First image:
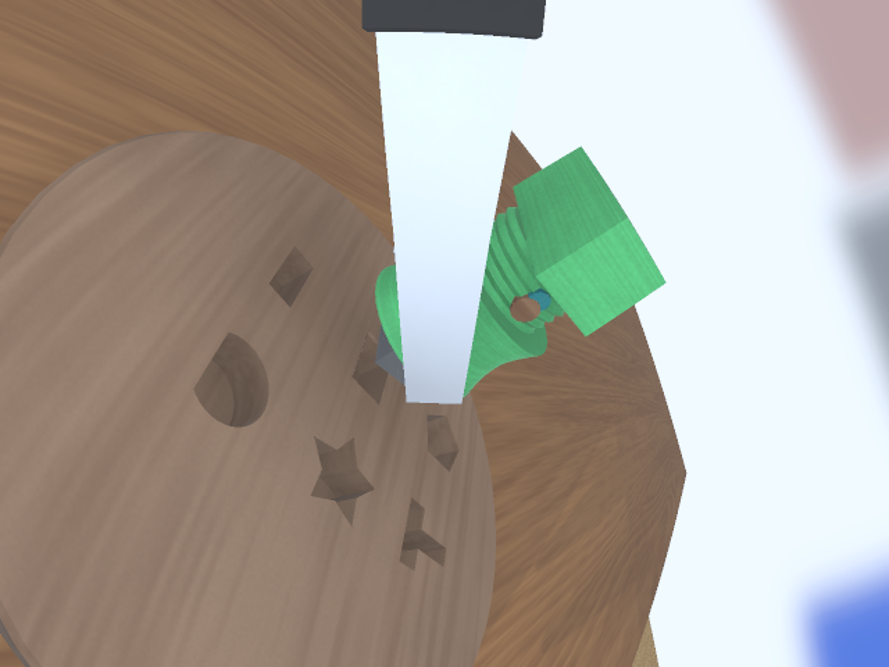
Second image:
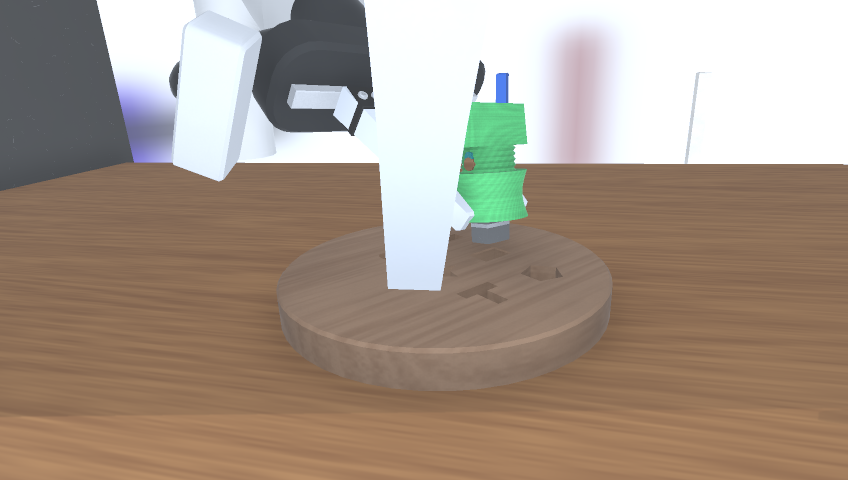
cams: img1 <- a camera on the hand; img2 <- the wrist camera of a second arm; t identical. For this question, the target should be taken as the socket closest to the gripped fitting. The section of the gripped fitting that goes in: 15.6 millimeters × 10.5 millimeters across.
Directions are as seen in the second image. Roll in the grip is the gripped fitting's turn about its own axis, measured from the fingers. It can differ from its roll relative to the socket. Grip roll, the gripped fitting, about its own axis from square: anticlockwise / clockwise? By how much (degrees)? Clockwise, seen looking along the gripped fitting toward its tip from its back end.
0°
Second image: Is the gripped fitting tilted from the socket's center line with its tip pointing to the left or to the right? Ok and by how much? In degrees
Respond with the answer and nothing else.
right, 2°
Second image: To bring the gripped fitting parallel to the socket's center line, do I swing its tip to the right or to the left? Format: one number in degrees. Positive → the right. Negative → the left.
-2
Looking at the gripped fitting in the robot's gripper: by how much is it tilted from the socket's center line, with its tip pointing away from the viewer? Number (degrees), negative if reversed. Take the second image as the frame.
-9
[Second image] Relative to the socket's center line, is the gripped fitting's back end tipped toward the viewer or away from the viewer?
away
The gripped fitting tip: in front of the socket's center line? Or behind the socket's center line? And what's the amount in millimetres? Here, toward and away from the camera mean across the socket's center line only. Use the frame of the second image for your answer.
behind, 2.1 mm
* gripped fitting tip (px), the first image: (392, 352)
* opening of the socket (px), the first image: (375, 368)
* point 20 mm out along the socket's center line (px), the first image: (441, 341)
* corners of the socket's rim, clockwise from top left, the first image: (369, 333), (393, 360), (381, 404), (354, 376)
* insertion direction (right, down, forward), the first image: [-0.84, 0.34, 0.42]
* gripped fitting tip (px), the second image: (490, 240)
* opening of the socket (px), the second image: (490, 253)
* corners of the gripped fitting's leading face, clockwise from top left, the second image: (472, 242), (493, 237), (508, 239), (488, 244)
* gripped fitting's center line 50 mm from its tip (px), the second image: (486, 135)
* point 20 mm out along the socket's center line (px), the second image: (490, 214)
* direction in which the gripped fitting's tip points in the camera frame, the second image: [0.06, 0.98, 0.17]
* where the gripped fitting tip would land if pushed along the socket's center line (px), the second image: (490, 252)
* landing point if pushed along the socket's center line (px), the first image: (373, 360)
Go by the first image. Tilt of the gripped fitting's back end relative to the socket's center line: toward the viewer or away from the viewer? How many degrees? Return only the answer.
toward, 1°
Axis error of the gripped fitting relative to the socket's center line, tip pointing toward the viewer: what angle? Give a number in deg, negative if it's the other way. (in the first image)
-1
